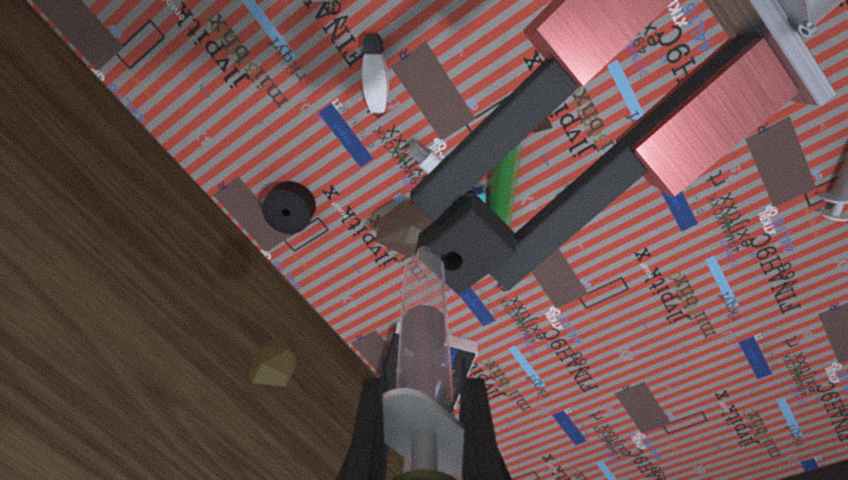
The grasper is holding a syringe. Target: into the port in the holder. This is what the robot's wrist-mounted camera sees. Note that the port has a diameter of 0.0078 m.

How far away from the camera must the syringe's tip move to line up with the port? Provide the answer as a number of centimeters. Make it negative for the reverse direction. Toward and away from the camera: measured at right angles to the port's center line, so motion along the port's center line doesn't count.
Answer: +0.5
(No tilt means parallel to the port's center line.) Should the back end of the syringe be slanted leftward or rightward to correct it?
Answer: It should be slanted leftward.
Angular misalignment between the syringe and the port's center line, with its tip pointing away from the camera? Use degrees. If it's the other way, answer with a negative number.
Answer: +4
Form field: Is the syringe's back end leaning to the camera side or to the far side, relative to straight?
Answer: The back end leans 4° to the camera side.
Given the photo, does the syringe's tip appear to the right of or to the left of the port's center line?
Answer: Left
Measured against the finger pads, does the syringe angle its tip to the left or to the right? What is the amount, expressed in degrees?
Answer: 0°
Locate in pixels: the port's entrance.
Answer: [451, 261]
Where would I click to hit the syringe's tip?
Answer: [424, 251]
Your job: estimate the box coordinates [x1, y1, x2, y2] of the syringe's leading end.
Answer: [417, 245, 430, 257]
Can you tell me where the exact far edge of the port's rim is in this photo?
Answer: [450, 270]
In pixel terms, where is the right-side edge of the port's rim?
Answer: [462, 262]
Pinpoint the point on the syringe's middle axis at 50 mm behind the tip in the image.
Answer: [424, 349]
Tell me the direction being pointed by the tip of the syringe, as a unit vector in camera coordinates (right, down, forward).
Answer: [0.00, -0.45, 0.89]
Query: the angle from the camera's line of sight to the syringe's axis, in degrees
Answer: 28°
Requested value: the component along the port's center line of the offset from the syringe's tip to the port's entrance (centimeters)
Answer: 0.4 cm
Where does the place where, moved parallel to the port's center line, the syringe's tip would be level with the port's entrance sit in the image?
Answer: [425, 245]
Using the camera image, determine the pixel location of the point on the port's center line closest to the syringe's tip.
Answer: [450, 267]
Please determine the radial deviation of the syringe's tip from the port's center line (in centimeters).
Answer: 1.1 cm
